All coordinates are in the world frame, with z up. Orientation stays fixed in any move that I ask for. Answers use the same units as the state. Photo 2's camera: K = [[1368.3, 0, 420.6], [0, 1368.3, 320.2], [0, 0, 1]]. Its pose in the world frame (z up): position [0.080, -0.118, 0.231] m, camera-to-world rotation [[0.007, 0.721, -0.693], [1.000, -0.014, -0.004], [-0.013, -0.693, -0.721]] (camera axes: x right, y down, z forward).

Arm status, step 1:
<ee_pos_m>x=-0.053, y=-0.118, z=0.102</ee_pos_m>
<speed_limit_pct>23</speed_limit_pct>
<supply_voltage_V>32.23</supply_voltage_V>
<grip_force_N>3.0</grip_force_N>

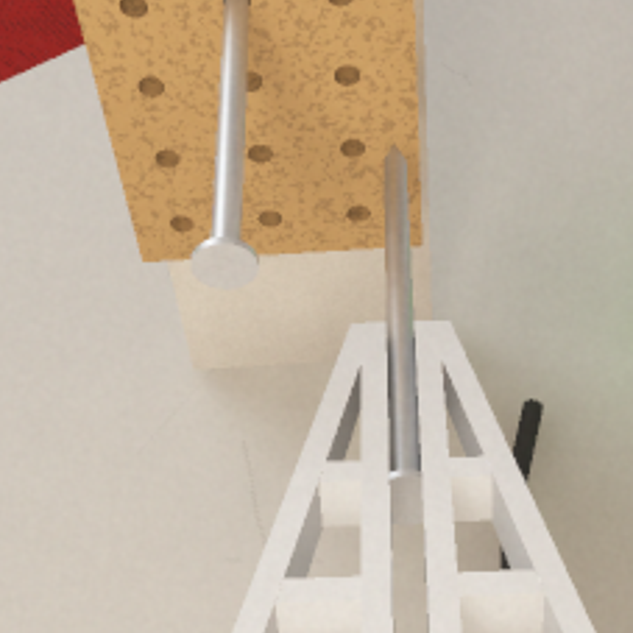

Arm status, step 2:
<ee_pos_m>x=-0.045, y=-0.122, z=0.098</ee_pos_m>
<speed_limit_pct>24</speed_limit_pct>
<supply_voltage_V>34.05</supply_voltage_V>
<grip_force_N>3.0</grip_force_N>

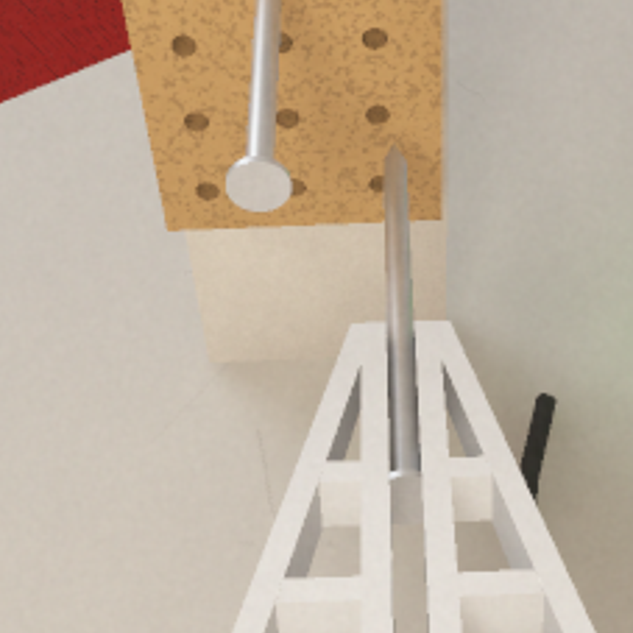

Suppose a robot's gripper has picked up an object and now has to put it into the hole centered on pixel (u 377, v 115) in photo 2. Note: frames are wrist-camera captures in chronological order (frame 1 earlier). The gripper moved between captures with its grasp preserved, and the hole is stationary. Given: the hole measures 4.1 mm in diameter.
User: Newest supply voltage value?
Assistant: 34.05 V

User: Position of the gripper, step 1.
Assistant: x=-0.053, y=-0.118, z=0.102

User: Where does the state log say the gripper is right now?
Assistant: x=-0.045, y=-0.122, z=0.098

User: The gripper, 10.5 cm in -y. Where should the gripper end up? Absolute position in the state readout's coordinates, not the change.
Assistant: x=-0.045, y=-0.227, z=0.098
